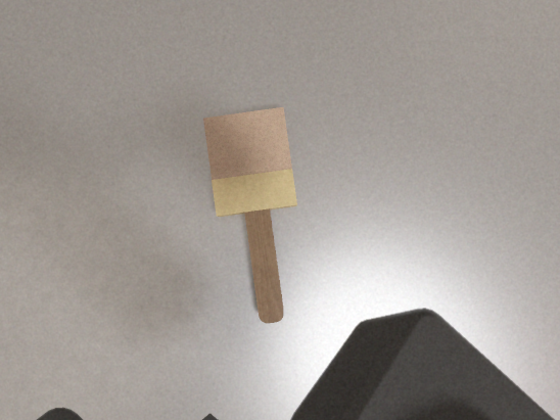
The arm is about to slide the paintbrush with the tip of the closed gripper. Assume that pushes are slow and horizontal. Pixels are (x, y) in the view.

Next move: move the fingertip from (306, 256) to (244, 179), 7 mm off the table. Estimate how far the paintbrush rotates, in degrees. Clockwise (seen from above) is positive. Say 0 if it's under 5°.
0
